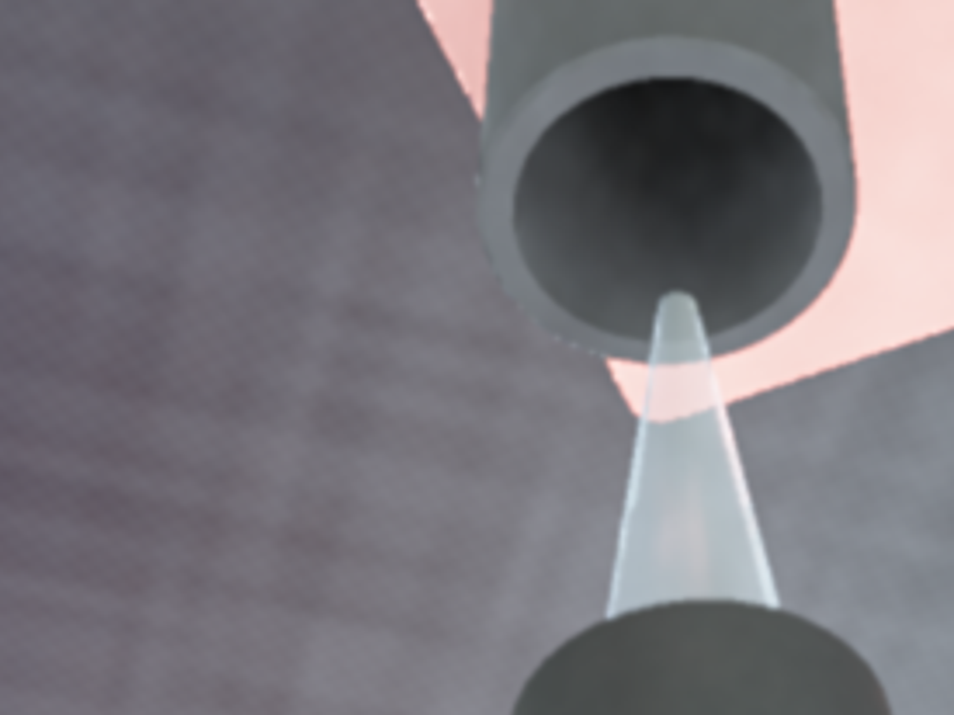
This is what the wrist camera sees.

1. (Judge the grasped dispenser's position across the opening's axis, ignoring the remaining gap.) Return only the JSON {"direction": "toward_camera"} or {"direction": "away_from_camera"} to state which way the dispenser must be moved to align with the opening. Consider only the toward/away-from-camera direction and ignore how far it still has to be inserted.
{"direction": "toward_camera"}
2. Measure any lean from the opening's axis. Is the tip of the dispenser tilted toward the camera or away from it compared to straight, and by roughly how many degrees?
Away from the camera, 2.6°
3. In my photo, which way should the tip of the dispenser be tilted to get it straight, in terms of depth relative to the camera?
Toward the camera
